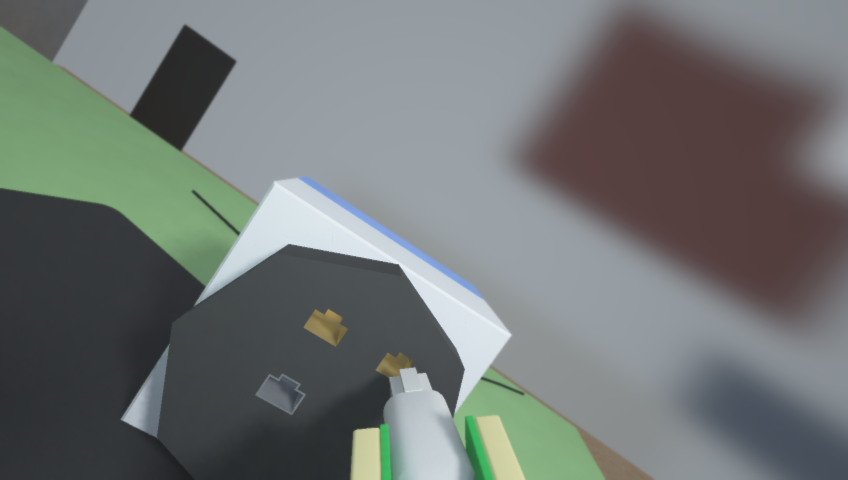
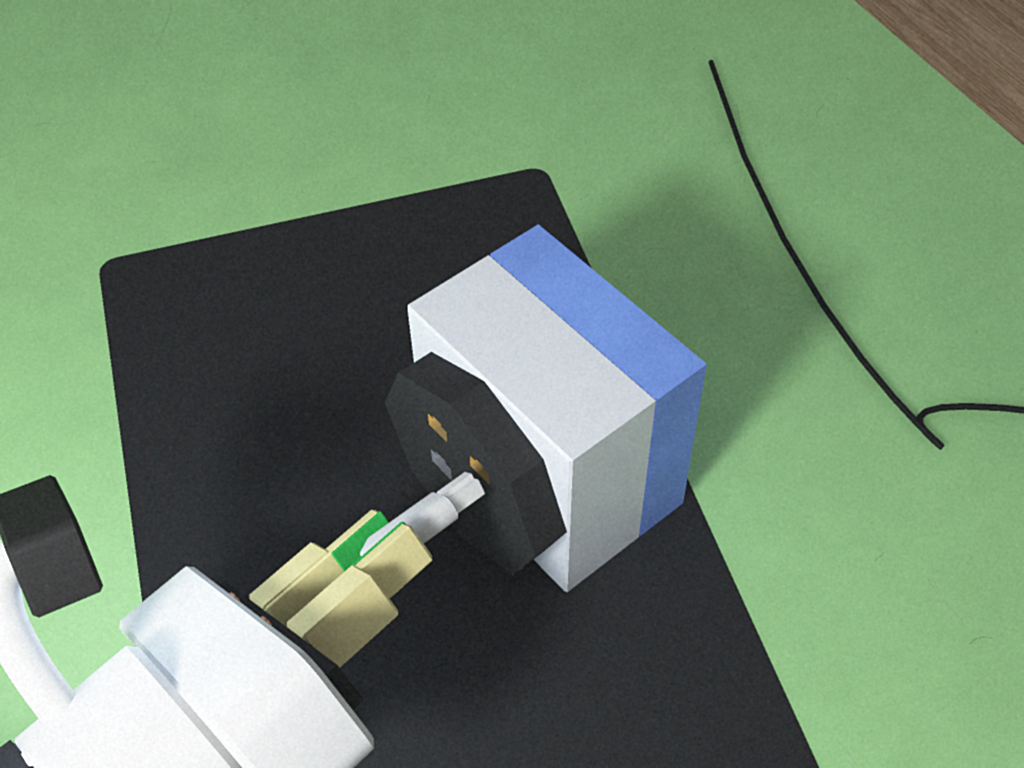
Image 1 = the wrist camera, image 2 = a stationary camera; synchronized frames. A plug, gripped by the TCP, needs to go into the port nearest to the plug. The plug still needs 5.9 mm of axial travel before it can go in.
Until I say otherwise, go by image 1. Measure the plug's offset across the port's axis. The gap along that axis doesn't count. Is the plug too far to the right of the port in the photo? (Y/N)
Y
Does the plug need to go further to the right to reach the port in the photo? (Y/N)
N
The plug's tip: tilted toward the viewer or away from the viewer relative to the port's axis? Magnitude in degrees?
Away, 1°
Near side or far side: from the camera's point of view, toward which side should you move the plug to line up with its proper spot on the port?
Near side
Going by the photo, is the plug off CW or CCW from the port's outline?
It's off 37° CCW.
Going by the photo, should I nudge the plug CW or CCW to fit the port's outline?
Nudge it 37° CW.
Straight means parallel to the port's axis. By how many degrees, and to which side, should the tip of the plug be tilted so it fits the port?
4° to the right
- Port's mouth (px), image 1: (396, 370)
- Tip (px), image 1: (408, 384)
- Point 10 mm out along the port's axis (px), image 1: (398, 385)
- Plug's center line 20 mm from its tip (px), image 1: (417, 418)
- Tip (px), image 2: (474, 484)
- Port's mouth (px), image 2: (479, 470)
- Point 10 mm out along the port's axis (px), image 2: (460, 483)
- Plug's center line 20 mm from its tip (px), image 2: (435, 512)
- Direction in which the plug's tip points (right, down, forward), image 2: [0.74, -0.51, 0.44]
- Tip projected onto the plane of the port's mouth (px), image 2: (485, 476)
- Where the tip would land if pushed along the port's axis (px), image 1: (407, 375)
